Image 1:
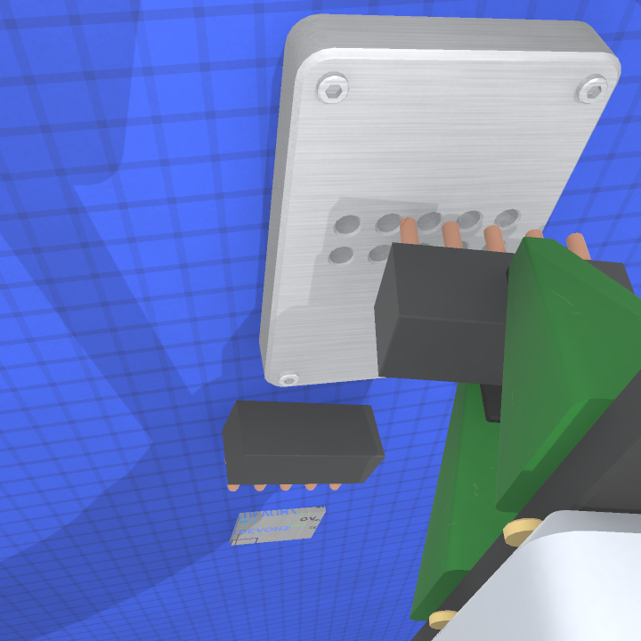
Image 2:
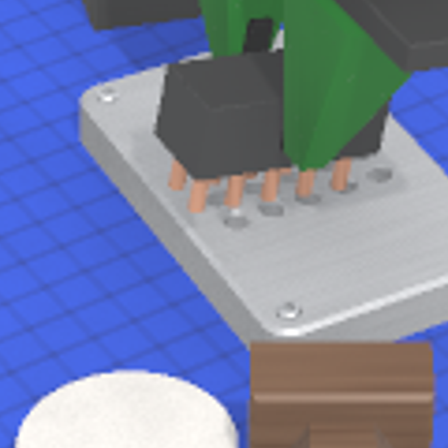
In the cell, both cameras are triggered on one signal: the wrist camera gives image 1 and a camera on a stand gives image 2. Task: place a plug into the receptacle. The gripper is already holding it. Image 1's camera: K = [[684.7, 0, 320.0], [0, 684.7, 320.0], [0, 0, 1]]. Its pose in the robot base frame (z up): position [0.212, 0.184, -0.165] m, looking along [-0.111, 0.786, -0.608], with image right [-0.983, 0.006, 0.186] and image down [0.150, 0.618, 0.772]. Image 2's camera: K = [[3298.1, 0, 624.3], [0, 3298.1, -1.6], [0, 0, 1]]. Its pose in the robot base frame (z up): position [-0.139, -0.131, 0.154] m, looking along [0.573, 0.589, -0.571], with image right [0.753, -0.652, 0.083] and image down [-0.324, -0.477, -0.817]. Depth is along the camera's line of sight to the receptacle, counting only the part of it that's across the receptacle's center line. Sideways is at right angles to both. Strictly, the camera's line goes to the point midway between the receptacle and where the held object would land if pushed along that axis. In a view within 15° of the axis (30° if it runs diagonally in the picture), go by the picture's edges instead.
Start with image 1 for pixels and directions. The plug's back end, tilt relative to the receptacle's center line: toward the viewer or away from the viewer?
Toward

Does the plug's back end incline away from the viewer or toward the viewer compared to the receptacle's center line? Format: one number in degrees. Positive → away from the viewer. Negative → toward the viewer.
-5
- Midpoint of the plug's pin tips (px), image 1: (485, 246)
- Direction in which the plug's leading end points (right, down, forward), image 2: [-0.23, 0.86, 0.46]
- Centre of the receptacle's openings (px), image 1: (424, 238)
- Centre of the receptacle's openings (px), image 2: (298, 185)

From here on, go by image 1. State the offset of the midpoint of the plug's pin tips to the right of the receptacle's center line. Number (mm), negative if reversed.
9.8

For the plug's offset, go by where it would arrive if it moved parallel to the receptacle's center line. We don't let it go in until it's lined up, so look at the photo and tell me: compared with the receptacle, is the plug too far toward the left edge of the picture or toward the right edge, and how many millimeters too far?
Toward the right edge, 9.8 mm
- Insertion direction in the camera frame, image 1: [-0.19, -0.77, 0.61]
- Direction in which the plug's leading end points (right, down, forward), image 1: [0.00, -0.78, 0.63]
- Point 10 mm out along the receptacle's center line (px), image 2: (300, 145)
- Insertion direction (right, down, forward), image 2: [-0.08, 0.82, 0.57]
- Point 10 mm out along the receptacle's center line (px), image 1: (439, 276)

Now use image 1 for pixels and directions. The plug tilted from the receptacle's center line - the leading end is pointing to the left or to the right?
Right
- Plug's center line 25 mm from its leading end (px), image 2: (281, 78)
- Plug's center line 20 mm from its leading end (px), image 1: (503, 328)
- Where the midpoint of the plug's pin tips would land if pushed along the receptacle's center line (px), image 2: (257, 206)
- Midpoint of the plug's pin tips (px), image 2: (258, 186)
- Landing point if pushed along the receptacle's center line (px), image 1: (477, 228)

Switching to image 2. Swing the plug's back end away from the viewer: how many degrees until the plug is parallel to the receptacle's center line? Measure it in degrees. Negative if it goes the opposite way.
-6

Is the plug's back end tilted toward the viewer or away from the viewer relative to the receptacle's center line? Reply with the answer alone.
Away
